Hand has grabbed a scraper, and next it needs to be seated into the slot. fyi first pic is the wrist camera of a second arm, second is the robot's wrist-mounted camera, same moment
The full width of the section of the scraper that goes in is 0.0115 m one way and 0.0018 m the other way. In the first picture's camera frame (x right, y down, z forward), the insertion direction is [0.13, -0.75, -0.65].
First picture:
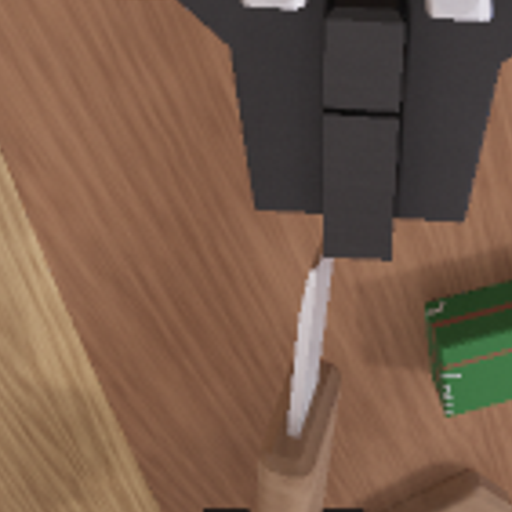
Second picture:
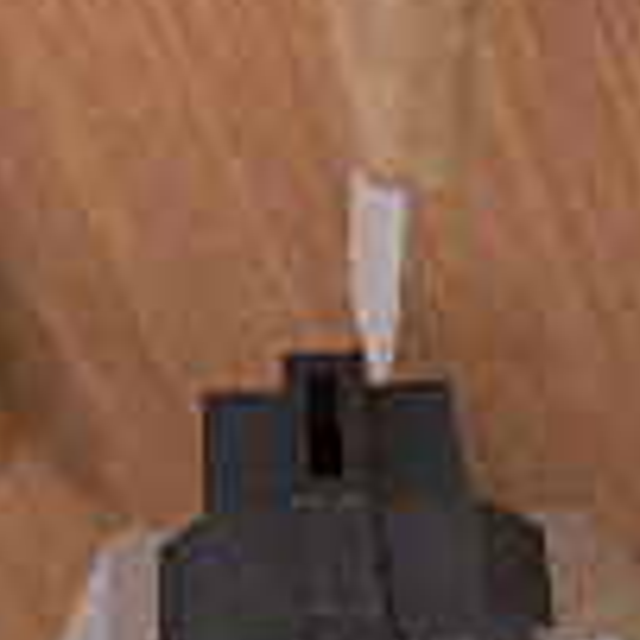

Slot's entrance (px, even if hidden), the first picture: (361, 209)
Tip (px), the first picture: (321, 248)
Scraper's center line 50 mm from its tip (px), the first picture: (297, 455)
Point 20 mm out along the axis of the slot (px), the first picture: (359, 312)
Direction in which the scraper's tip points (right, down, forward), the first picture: [0.22, -0.74, -0.64]
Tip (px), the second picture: (369, 346)
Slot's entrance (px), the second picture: (324, 423)
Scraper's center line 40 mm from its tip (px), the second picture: (385, 72)
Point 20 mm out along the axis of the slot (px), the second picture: (306, 308)
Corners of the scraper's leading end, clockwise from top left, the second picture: (355, 311), (364, 309), (384, 381), (375, 383)
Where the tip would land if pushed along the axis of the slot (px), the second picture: (376, 401)
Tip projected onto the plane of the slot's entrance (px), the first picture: (321, 194)

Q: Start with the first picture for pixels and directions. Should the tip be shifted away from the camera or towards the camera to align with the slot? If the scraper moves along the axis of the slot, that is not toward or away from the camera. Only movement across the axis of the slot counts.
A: Towards

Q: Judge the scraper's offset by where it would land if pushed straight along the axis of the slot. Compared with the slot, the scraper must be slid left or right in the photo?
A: Right

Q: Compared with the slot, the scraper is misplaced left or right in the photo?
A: Left

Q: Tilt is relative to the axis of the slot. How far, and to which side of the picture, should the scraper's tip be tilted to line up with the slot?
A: 5° to the left

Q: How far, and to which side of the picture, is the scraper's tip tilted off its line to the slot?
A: 5° to the right

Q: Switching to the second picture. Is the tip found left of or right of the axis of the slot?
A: Right

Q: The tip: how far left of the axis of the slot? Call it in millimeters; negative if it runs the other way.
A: -5.5
